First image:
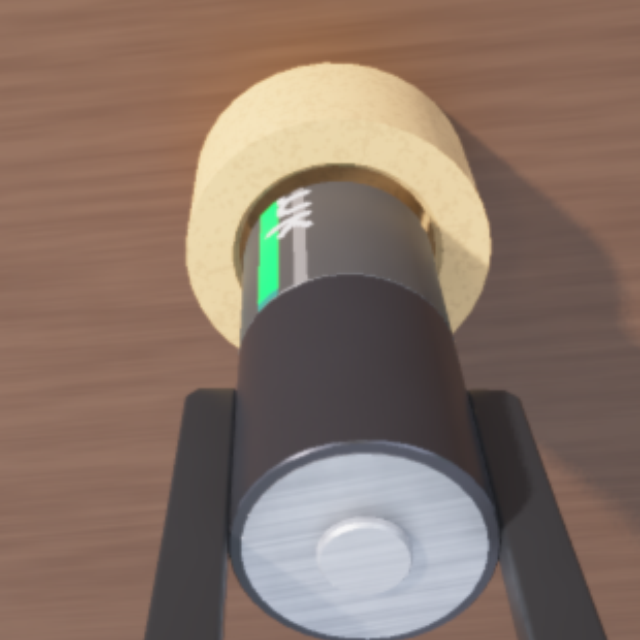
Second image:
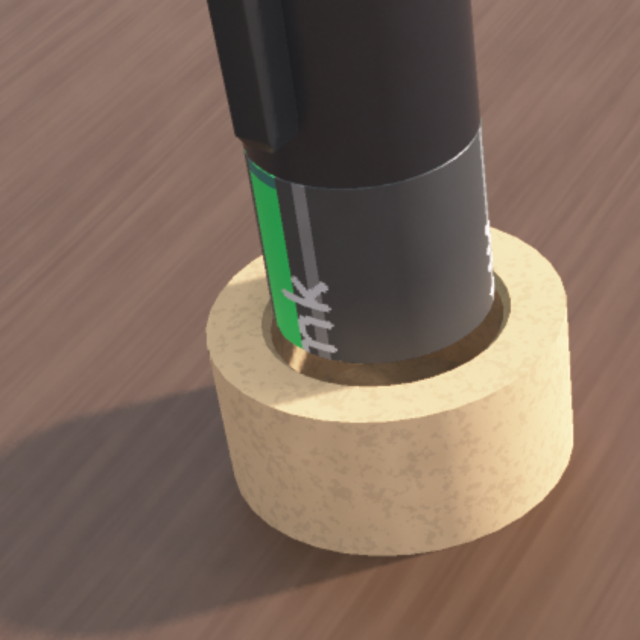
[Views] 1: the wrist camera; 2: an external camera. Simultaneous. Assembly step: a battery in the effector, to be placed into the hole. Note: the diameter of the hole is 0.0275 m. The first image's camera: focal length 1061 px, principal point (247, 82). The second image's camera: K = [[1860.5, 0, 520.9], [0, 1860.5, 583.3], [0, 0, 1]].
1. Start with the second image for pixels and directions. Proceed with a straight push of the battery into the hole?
Yes. It's lined up and straight, so guide it straight in.
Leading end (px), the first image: (337, 262)
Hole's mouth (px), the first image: (337, 256)
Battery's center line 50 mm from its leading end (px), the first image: (364, 550)
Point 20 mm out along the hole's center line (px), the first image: (345, 344)
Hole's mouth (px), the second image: (386, 311)
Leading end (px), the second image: (384, 300)
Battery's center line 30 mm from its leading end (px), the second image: (353, 63)
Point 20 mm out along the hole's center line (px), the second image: (366, 160)
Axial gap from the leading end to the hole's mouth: 1.5 mm
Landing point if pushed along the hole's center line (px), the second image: (385, 311)
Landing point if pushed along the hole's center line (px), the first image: (337, 257)
